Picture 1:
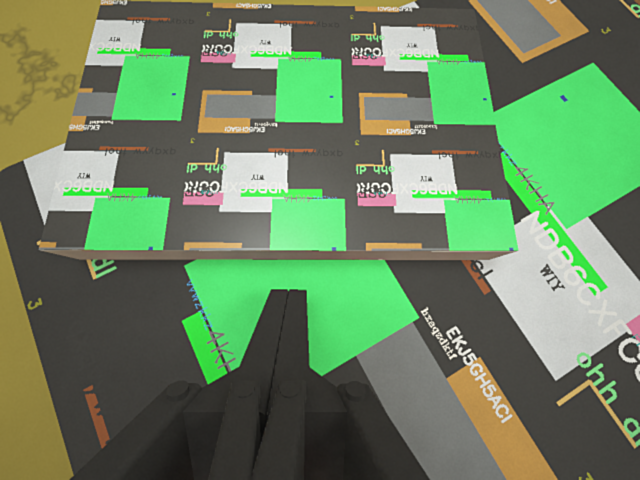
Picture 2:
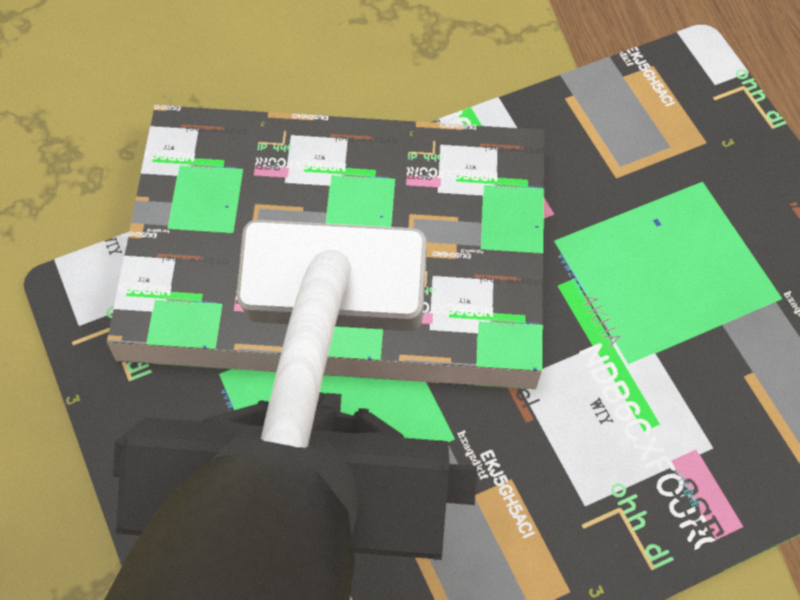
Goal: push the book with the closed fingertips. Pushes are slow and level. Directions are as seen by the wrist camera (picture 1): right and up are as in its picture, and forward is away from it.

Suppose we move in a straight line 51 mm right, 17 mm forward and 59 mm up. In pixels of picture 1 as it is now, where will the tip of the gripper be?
(397, 181)

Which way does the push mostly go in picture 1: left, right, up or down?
up

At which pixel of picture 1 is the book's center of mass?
(289, 126)

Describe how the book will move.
It slides, and turns counterclockwise by about 25° (seen from above).
